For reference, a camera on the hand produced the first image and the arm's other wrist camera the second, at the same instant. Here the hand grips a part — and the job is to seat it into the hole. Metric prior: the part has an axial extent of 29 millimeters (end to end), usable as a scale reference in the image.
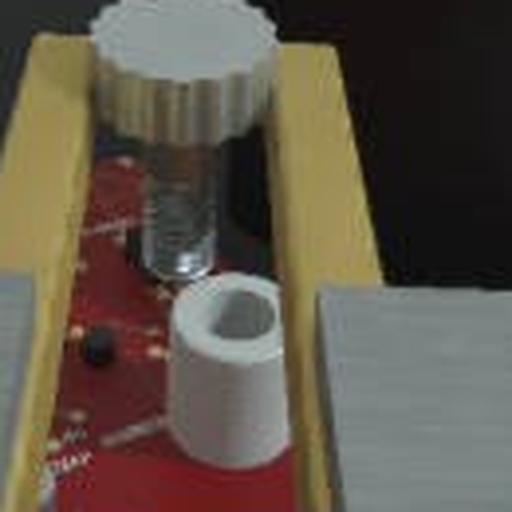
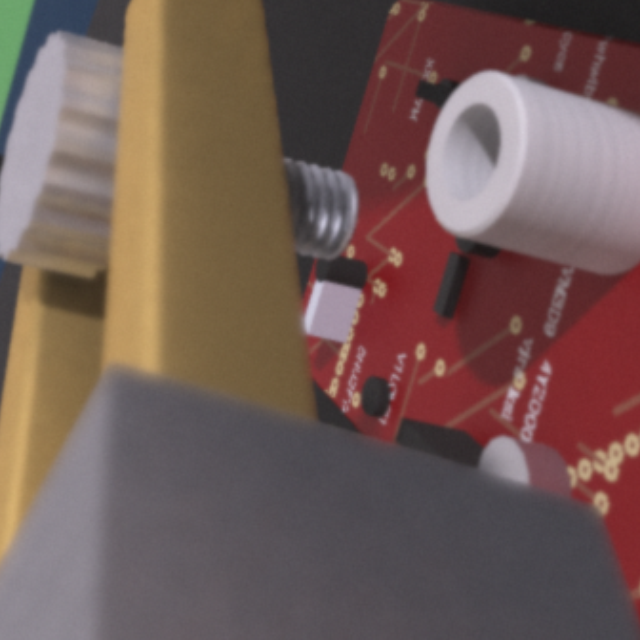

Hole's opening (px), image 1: x=236, y=314
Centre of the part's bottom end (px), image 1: x=178, y=260
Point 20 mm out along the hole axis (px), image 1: x=245, y=172
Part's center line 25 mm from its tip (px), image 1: x=182, y=66
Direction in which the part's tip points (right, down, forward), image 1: [-0.01, 0.90, 0.43]
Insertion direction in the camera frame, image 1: [-0.02, 0.91, 0.42]
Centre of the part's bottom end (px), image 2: x=338, y=216
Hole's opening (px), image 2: x=470, y=151
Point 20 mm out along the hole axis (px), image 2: x=277, y=96
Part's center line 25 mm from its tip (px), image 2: x=73, y=153
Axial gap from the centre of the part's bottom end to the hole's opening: 11.6 mm
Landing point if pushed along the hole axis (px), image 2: x=449, y=245
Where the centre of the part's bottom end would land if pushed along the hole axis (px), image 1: x=175, y=342
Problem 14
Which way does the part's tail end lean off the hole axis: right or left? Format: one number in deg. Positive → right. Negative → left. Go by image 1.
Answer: -1
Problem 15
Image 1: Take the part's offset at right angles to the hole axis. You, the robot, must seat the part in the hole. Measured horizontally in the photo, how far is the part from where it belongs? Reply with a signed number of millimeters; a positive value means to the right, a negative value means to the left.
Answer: -6.9 mm
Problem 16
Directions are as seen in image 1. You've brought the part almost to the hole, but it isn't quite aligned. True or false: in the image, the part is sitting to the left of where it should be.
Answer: True
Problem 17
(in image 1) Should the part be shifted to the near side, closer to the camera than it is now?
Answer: No
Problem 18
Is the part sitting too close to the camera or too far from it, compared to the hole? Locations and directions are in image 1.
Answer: Too close
